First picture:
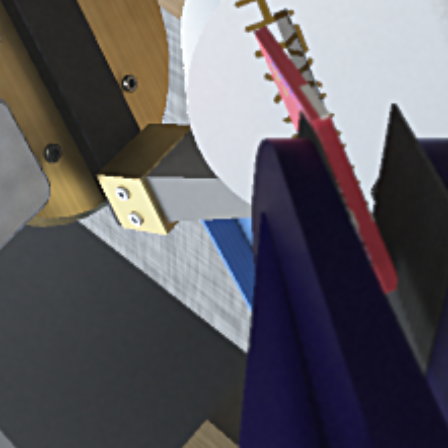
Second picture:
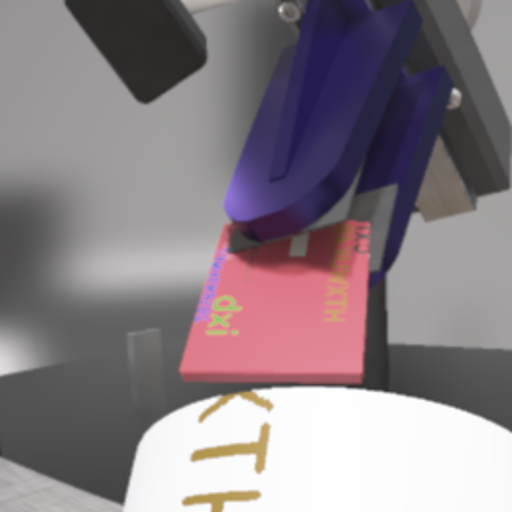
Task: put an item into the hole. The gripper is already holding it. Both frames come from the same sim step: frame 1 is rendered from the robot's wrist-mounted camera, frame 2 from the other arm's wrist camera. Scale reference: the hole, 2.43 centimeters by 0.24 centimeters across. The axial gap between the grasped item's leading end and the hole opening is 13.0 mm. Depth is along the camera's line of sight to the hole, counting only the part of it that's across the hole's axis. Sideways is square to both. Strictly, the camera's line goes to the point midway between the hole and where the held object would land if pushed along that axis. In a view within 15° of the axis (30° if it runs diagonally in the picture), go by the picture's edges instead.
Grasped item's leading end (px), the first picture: [289, 97]
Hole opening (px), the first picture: [305, 74]
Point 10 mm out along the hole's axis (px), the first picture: [316, 101]
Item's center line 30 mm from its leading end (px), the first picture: [353, 198]
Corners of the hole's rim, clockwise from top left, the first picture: [272, 13], [286, 7], [335, 132], [322, 137]
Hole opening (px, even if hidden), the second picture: [291, 482]
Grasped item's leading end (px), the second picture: [269, 378]
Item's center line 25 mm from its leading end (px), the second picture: [291, 253]
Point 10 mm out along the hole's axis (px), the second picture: [299, 413]
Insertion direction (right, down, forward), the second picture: [-0.01, 0.77, -0.64]
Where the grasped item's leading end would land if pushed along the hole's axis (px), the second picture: [255, 468]
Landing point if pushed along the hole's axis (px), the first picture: [276, 62]

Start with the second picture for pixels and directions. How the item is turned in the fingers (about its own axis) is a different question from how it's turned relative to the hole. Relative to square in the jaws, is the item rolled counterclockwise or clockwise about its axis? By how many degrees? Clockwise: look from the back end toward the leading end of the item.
Counterclockwise, 25°

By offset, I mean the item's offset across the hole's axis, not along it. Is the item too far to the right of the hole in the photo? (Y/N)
N

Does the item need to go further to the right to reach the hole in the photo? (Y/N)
Y

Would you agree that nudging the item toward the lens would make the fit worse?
Yes

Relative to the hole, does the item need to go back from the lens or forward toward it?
Back from the lens, 2.5 mm.

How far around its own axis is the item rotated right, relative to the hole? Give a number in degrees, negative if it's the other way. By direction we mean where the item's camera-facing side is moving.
1

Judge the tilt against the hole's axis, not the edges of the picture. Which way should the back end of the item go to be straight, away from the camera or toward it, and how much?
Toward the camera, 6 degrees.

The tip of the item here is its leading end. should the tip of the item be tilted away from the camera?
yes

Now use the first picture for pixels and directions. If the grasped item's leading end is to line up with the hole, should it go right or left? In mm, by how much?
Right, 3.6 mm

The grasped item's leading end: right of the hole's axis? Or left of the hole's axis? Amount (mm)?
Left, 3.6 mm
